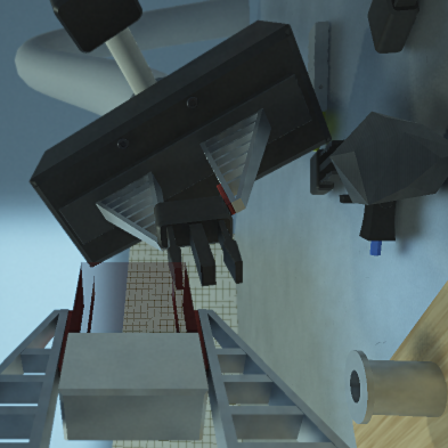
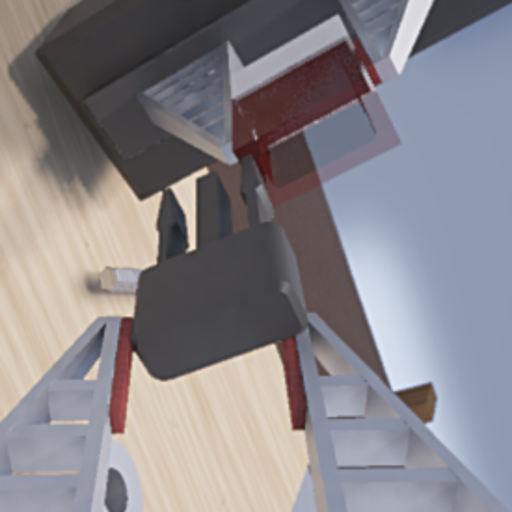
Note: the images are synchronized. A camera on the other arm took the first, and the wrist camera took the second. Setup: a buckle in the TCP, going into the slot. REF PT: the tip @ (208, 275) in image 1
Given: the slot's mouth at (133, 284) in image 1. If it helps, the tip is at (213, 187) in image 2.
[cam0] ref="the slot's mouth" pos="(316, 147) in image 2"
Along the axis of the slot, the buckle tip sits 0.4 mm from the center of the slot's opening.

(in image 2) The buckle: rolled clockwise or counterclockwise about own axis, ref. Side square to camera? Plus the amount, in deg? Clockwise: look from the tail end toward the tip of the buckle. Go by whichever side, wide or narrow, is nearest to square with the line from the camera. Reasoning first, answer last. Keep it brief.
Across its tip, its midline runs from (169, 205) to (258, 169)
Square to the camera, that would run from (164, 189) to (261, 186)
So it's rolled about 22° counterclockwise
Answer: Counterclockwise, 22 degrees

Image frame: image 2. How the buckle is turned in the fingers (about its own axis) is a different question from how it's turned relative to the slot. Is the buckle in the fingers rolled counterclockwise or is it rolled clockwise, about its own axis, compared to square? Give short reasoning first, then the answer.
Across its tip, its midline runs from (169, 205) to (258, 169)
Square in the fingers, that would run from (164, 188) to (261, 187)
So it's rolled about 24° counterclockwise
Answer: Counterclockwise

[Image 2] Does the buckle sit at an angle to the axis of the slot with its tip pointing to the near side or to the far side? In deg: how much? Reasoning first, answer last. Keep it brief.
If it were straight, the buckle would be seen about 26° from end-on
It's seen about 27° from end-on
Its tail end leans 27 - 26 = 1° to the far side, so its tip points to the near side
Answer: Near side, 1 degree

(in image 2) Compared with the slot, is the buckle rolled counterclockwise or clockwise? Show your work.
Across its tip, its midline runs from (169, 205) to (258, 169)
Matched to the slot, that would run from (172, 210) to (255, 165)
So it's rolled about 7° clockwise
Answer: Clockwise

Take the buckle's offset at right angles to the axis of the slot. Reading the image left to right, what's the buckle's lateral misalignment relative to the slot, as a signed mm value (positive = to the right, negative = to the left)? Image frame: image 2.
-18.6 mm

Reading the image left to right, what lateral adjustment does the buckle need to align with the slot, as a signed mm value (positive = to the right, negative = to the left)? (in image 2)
+18.6 mm

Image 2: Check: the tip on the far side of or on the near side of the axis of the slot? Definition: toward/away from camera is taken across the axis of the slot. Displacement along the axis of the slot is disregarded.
Far side

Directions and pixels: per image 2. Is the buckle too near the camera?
No

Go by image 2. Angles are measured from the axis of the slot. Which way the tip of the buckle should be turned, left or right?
It should be turned to the right.

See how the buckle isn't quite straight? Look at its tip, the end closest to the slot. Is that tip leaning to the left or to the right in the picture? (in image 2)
Left
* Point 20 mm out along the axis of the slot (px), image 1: (133, 247)
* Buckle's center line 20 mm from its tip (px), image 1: (198, 241)
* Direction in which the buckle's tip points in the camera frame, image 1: [0.02, 0.50, -0.87]
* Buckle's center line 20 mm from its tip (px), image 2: (215, 246)
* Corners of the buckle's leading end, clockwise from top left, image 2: (161, 190), (251, 154), (265, 185), (177, 220)
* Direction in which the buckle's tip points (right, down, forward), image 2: [-0.02, -0.53, 0.85]
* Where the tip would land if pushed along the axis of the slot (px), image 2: (213, 186)
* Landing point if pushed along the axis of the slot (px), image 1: (209, 276)
